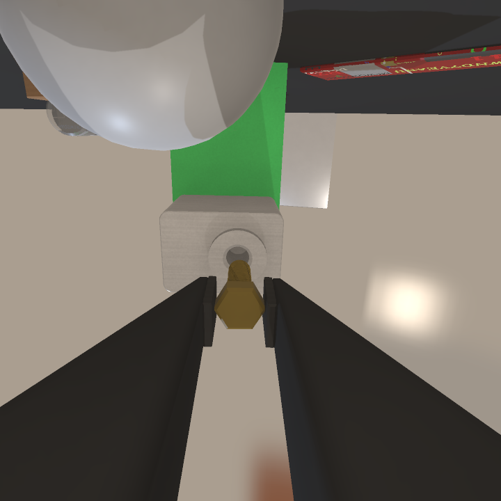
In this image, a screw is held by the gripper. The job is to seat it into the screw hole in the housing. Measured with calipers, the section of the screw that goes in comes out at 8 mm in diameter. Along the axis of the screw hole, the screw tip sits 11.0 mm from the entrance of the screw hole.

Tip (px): [239, 269]
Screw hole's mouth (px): [237, 258]
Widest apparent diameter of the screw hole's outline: 23 px
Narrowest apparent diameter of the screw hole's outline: 21 px
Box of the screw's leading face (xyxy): [228, 259, 250, 279]
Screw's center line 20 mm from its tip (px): [239, 293]
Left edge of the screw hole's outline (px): [226, 258]
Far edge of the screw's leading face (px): [238, 279]
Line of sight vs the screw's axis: 21°
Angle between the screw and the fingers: 3°
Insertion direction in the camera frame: [-0.01, -0.33, 0.94]
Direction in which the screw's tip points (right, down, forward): [-0.03, -0.31, 0.95]
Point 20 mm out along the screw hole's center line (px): [236, 279]
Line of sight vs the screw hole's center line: 21°
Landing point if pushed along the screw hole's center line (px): [239, 258]
